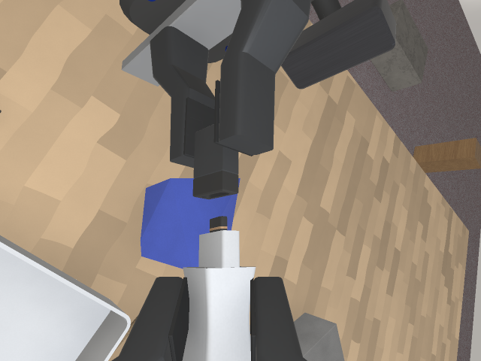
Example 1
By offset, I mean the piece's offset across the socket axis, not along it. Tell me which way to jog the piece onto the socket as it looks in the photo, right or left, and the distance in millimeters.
Left, 1.2 millimeters

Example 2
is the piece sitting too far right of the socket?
yes

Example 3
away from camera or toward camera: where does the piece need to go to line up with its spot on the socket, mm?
toward camera, 9.2 mm

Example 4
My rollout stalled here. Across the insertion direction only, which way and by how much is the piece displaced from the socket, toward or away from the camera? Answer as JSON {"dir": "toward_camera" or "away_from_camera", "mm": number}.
{"dir": "away_from_camera", "mm": 9.2}
